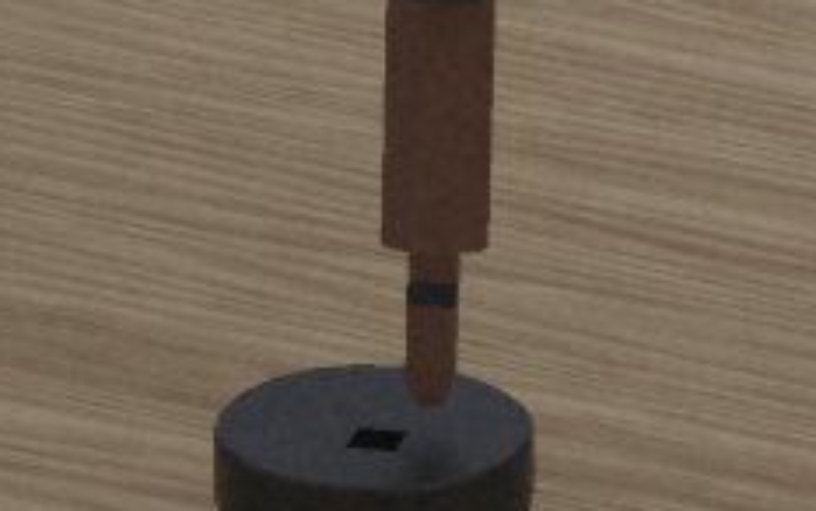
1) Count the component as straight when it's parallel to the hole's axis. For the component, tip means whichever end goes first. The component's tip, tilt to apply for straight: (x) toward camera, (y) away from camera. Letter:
y
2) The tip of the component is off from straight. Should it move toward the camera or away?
away
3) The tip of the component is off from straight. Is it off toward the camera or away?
toward
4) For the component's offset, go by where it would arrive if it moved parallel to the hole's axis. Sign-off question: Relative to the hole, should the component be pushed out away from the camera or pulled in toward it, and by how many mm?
In toward the camera, 2 mm
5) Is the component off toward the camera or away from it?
away
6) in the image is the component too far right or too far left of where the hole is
too far right
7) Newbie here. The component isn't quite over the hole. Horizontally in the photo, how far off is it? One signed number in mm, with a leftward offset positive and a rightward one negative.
-5 mm
